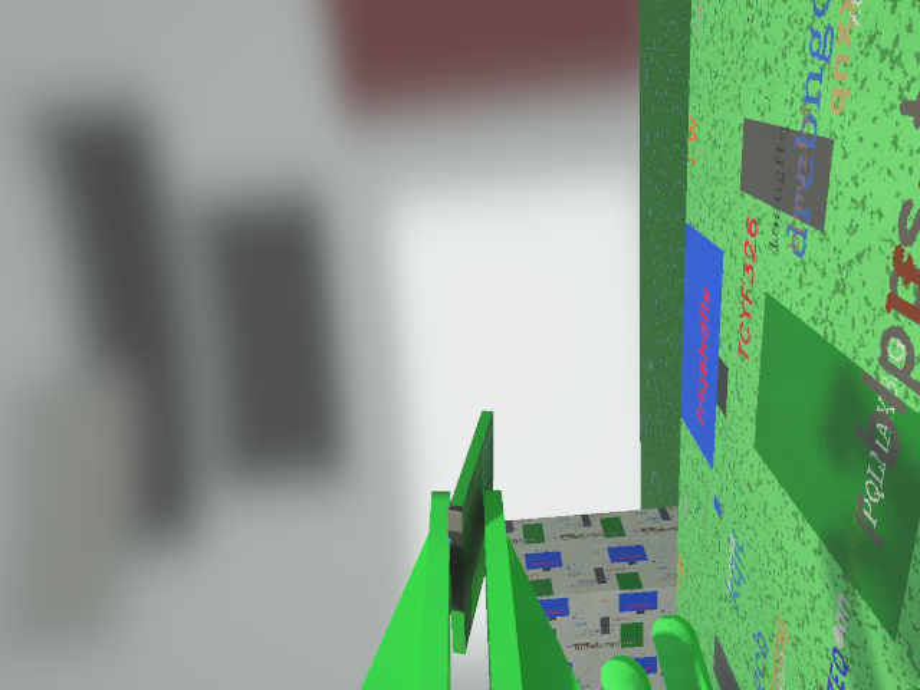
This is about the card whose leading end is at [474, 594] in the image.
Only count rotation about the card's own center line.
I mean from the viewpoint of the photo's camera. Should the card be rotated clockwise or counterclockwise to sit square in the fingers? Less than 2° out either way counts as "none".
counterclockwise
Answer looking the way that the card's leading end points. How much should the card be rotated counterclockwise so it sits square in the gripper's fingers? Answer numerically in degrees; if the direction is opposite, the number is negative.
13
